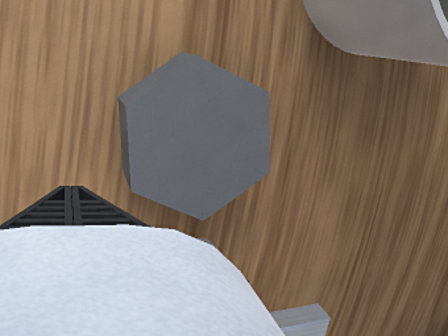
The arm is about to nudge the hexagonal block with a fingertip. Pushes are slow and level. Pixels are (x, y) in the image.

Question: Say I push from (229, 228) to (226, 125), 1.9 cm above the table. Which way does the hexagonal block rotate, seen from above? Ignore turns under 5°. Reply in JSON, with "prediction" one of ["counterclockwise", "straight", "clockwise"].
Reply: {"prediction": "counterclockwise"}
